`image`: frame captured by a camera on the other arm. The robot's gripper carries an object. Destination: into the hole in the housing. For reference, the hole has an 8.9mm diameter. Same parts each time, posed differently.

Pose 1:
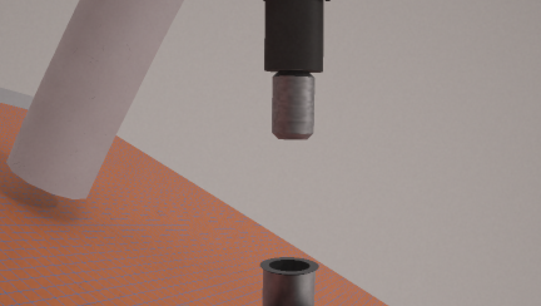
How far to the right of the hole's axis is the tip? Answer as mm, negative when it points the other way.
0.0
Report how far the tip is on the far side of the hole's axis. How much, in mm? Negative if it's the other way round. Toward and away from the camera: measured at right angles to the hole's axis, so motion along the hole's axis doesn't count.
0.0
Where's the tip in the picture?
(292, 139)
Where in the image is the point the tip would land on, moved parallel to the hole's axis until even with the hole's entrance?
(289, 265)

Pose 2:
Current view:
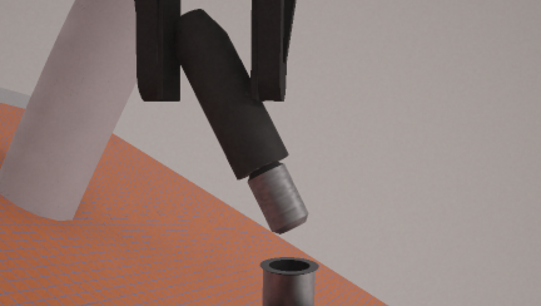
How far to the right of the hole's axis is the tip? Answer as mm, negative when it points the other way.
0.5
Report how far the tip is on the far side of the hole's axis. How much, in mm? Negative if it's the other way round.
-1.4
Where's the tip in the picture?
(292, 228)
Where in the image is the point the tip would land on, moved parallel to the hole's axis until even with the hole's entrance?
(291, 267)

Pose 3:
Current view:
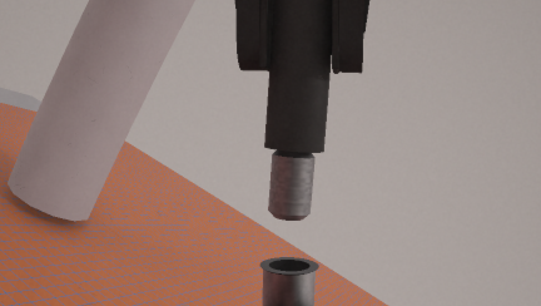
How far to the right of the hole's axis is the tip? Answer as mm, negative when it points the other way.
-0.4
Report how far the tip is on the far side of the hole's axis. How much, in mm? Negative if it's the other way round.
-3.2
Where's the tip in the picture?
(288, 217)
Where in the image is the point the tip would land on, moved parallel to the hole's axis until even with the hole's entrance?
(287, 269)

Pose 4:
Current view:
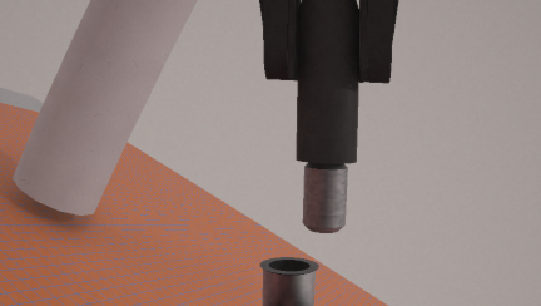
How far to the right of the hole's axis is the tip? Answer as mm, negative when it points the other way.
6.9
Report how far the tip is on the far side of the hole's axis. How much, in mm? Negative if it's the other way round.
-4.9
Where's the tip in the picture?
(323, 229)
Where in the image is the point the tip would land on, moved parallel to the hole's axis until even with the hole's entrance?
(321, 273)

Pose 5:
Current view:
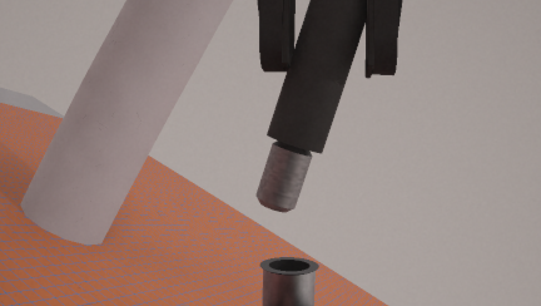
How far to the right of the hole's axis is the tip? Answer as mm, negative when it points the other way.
-3.7
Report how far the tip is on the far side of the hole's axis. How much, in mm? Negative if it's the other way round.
0.1
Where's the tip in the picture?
(273, 207)
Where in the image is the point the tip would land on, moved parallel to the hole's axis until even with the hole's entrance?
(272, 264)

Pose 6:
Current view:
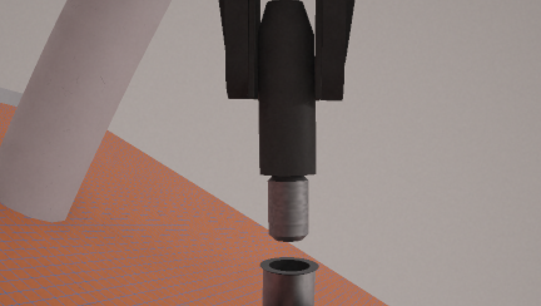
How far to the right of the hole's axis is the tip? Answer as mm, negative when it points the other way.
-0.3
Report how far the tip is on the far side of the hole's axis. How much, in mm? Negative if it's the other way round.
1.4
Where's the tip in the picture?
(288, 239)
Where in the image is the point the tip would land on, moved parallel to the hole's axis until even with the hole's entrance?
(288, 263)

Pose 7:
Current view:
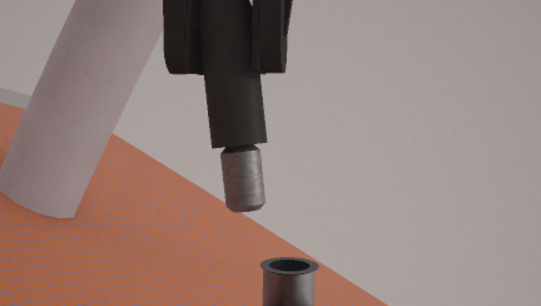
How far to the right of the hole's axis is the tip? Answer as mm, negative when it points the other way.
-9.5
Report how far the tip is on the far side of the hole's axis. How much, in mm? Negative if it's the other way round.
3.5
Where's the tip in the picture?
(246, 210)
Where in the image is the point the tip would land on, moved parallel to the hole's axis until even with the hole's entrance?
(246, 260)
